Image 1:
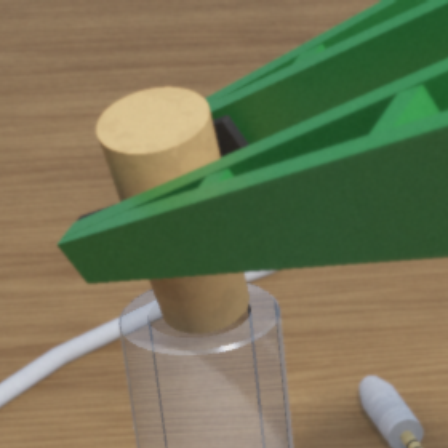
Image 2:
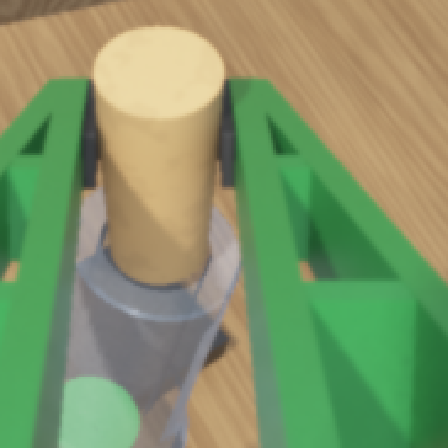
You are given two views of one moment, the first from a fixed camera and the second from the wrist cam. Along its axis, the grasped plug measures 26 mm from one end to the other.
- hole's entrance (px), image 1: (199, 313)
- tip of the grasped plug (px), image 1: (205, 305)
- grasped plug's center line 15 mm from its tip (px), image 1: (176, 202)
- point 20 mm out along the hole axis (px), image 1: (180, 157)
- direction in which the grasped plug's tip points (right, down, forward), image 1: [0.10, 0.68, 0.72]
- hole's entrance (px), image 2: (156, 244)
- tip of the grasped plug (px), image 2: (158, 244)
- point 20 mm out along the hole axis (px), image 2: (199, 122)
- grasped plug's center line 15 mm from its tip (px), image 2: (158, 150)
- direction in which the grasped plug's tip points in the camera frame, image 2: [0.01, 0.76, 0.65]
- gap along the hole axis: 1 mm
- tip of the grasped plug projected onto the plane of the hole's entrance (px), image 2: (156, 251)
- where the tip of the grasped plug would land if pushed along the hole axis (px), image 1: (207, 314)

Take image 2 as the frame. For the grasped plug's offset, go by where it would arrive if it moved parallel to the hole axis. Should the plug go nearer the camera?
No

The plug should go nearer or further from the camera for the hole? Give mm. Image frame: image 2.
Further, 1 mm.

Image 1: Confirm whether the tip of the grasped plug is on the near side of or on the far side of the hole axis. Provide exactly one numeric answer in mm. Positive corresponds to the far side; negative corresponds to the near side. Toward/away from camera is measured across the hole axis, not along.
-1

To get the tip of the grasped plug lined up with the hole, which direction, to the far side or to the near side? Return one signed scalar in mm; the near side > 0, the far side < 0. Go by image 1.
-1

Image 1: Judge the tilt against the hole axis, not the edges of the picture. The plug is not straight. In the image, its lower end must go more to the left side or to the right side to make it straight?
left

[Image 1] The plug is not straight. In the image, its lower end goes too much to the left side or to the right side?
right

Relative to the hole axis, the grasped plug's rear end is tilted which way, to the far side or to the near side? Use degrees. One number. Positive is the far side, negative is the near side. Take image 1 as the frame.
-10.2

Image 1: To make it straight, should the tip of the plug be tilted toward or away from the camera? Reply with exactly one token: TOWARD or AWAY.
TOWARD
